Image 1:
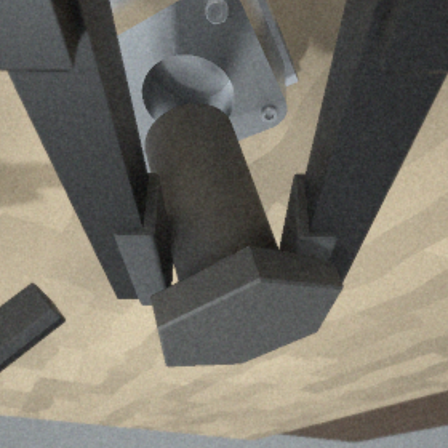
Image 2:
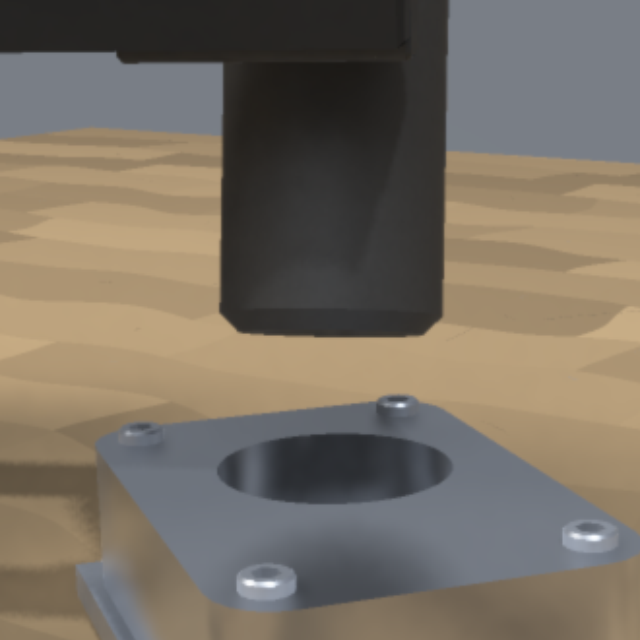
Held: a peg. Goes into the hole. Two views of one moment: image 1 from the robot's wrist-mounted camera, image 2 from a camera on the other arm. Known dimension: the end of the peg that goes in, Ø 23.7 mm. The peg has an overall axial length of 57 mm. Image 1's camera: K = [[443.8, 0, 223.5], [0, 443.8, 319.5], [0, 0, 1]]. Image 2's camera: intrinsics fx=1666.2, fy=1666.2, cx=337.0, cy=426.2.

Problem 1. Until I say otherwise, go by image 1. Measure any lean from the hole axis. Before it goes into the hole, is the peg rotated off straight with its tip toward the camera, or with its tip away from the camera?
It's rotated with its tip away from the camera.
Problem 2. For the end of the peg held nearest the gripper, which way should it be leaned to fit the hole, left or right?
left
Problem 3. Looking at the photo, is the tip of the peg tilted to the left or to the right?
To the left.
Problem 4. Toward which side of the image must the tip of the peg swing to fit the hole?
Right
